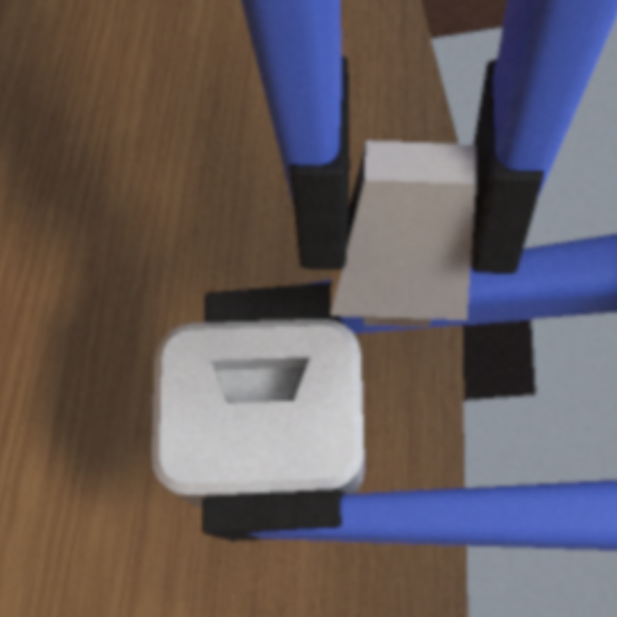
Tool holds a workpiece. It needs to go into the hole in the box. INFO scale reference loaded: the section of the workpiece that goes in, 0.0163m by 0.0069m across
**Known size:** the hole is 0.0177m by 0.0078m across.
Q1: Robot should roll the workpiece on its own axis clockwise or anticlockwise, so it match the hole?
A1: anticlockwise

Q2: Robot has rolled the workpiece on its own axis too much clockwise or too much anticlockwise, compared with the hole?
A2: clockwise

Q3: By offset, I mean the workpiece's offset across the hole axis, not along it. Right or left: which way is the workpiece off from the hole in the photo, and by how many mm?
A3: Right, 25.1 mm

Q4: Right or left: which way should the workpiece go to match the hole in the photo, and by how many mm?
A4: Left, 25.1 mm

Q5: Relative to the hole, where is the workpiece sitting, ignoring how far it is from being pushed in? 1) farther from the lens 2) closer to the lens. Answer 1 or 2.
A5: 1

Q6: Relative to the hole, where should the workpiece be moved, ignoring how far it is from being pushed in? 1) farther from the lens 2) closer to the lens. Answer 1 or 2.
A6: 2

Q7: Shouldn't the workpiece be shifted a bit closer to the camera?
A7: Yes

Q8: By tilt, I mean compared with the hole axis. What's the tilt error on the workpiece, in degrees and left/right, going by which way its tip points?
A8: 2.1° left

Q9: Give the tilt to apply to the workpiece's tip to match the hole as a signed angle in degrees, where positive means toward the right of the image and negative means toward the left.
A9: +2.1°

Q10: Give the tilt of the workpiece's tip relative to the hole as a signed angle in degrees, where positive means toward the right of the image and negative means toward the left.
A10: -2.1°

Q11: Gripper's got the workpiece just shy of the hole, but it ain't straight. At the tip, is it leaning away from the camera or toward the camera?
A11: Toward
